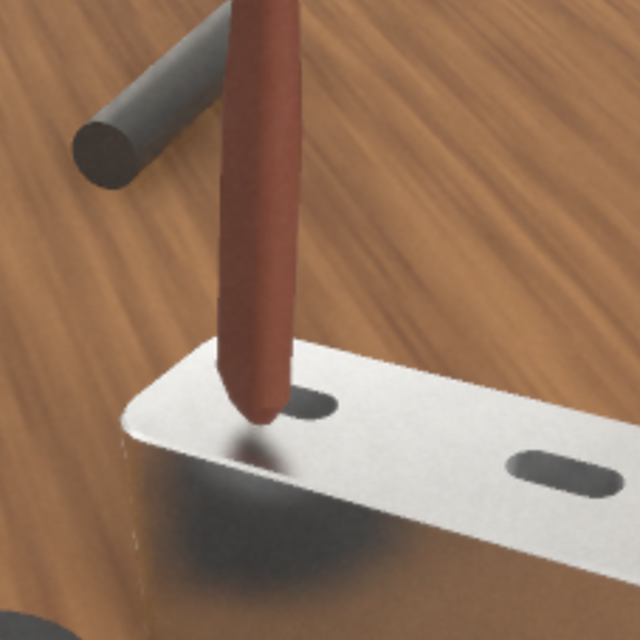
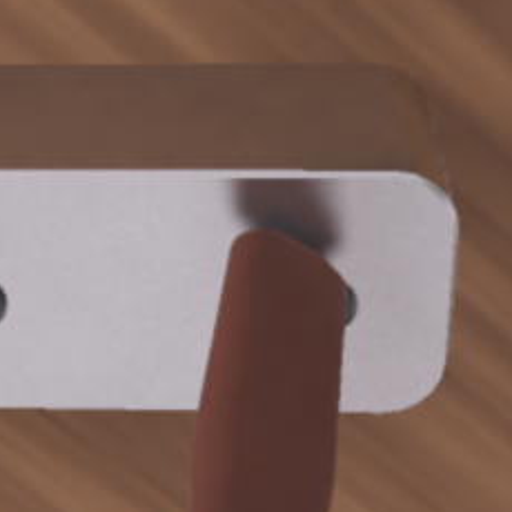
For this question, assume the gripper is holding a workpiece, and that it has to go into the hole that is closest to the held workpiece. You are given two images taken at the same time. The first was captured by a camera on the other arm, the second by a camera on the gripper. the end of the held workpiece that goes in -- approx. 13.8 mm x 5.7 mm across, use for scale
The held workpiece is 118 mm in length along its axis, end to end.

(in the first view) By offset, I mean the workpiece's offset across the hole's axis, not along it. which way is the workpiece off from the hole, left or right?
left
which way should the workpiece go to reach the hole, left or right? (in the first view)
right
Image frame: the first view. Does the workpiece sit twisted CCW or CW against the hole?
It sits twisted 30.7° CW.
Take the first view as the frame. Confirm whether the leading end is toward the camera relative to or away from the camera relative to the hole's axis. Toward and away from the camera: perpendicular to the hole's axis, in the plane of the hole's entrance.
Toward
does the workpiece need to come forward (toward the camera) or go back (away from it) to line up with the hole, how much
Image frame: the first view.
back, 6.3 mm
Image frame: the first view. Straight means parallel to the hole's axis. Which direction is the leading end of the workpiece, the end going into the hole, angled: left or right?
left
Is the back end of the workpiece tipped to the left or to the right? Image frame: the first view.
right
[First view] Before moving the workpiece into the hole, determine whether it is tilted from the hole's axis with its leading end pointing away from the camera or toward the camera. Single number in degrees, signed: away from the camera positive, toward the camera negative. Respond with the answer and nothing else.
-0.7
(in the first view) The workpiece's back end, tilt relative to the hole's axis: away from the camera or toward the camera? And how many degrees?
0.7 degrees away
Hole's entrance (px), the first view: x=284, y=398
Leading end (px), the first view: x=252, y=409
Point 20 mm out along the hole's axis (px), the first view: x=274, y=258
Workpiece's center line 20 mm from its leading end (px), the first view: x=257, y=264
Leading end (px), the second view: x=291, y=253
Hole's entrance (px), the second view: x=290, y=305
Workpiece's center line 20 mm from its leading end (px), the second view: x=277, y=352
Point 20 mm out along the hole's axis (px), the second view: x=292, y=395
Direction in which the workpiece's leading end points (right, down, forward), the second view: [0.14, -0.52, 0.84]
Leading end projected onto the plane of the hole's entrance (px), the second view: x=290, y=244
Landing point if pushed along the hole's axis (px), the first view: x=253, y=426
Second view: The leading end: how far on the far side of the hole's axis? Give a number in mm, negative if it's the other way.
-7.6
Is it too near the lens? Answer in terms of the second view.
Yes
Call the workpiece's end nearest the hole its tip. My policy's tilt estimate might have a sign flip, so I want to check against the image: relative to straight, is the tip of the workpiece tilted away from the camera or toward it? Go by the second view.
The tip is tilted toward the camera.
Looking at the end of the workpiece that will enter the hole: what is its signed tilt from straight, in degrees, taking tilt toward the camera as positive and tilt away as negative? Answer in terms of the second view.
3.7°
